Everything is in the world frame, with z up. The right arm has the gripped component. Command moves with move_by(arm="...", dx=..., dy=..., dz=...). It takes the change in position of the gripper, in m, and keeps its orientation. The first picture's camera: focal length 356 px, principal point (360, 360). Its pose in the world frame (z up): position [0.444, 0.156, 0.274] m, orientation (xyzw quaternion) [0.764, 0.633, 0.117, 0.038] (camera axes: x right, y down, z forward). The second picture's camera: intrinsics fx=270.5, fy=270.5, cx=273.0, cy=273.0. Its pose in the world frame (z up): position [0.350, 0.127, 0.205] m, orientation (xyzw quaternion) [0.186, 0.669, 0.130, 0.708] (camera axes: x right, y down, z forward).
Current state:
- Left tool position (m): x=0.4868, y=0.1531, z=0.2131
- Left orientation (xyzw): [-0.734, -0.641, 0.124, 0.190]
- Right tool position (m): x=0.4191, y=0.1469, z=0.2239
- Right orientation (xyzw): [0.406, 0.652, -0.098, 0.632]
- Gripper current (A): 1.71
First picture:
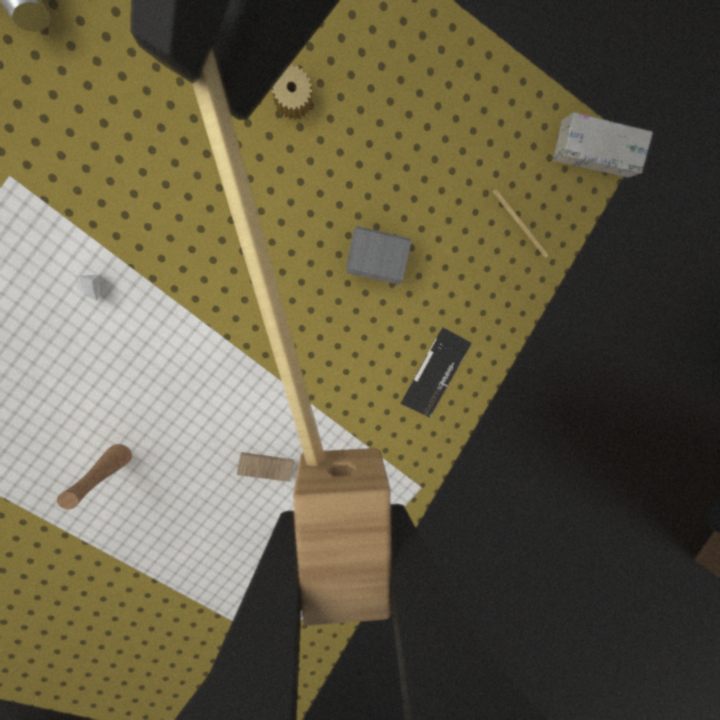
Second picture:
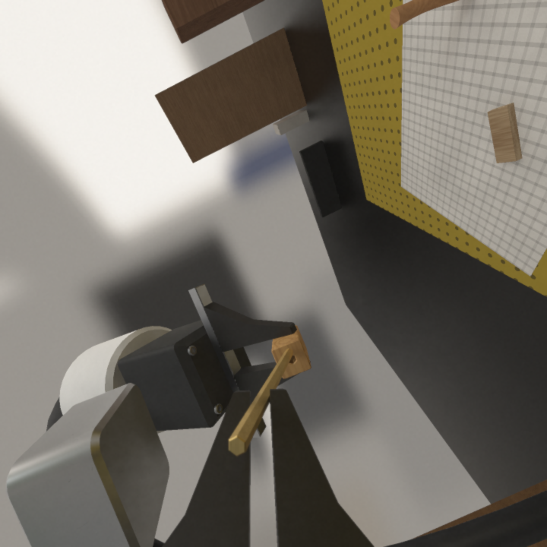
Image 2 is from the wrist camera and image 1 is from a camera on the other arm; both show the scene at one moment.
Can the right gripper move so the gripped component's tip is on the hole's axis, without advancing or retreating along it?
move_by(arm="right", dx=0.0006, dy=0.0040, dz=0.0009)

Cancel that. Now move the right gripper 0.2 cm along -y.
move_by(arm="right", dx=0.0000, dy=-0.0020, dz=0.0000)
